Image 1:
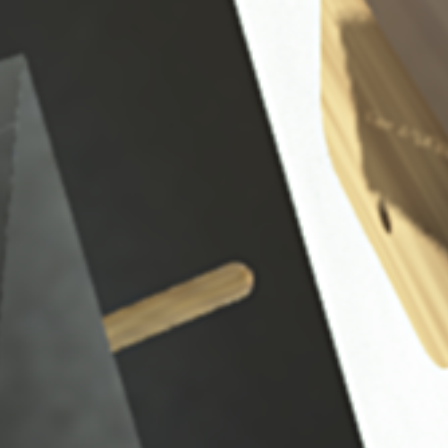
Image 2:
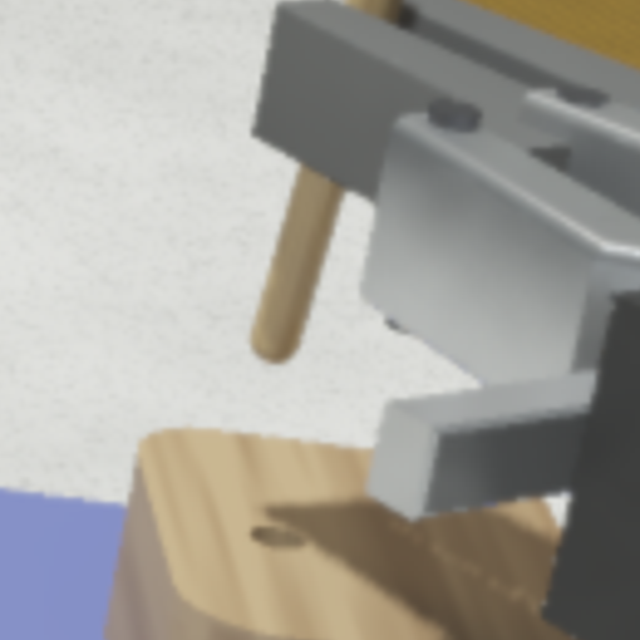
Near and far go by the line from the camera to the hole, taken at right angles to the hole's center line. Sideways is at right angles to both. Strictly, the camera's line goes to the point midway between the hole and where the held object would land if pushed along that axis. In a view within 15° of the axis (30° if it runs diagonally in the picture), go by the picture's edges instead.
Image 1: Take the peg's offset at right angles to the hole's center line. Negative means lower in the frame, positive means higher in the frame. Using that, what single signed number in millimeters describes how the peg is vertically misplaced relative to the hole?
-2.8 mm
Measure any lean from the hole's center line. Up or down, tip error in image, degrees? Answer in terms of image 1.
Up 7°
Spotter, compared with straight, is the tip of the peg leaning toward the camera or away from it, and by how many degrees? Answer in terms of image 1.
Away from the camera, 8°
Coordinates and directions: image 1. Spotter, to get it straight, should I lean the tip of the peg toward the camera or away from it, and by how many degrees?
Toward the camera, 8°
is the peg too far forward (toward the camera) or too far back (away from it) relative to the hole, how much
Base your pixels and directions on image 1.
too far back, 3.2 mm
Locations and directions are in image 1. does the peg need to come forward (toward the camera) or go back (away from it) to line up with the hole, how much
forward, 3.2 mm
